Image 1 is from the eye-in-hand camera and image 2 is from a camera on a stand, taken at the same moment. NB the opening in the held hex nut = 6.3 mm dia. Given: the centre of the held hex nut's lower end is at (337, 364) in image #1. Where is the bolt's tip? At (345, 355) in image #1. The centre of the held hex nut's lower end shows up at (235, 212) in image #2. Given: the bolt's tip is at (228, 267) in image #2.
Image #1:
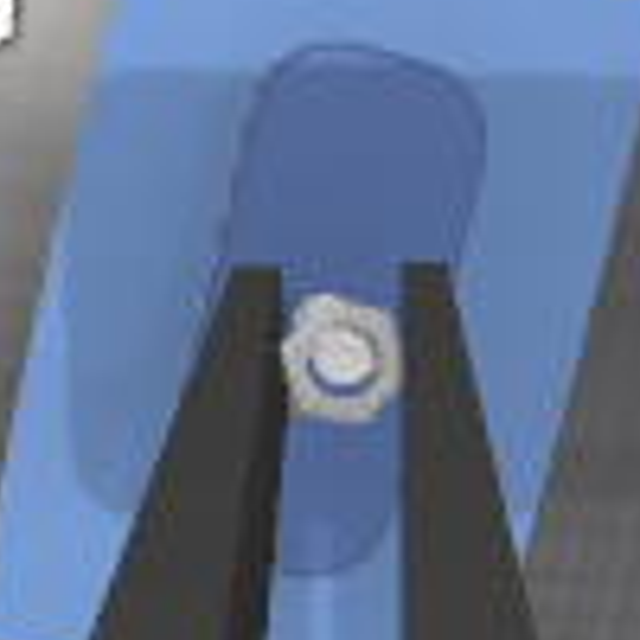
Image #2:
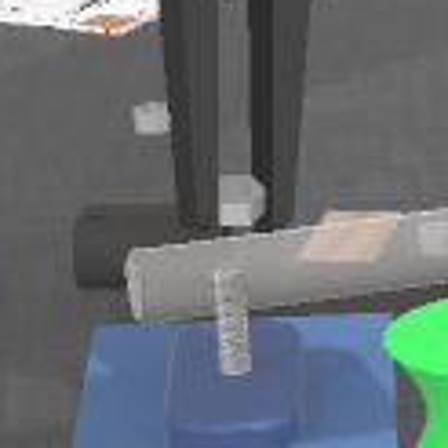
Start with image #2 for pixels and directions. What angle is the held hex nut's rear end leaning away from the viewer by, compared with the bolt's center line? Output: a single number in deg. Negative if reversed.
-15
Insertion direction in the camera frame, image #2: [0.03, 0.90, 0.44]
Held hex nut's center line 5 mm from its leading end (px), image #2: (235, 189)
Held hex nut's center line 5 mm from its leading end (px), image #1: (344, 360)
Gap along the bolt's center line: 10.8 mm
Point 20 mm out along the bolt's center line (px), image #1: (374, 399)
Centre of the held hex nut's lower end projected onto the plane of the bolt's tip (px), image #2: (239, 268)
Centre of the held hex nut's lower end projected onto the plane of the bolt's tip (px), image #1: (324, 343)
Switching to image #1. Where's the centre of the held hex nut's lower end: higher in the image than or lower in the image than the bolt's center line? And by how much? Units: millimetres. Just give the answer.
1.2 mm higher
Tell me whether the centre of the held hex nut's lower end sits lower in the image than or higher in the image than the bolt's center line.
Higher
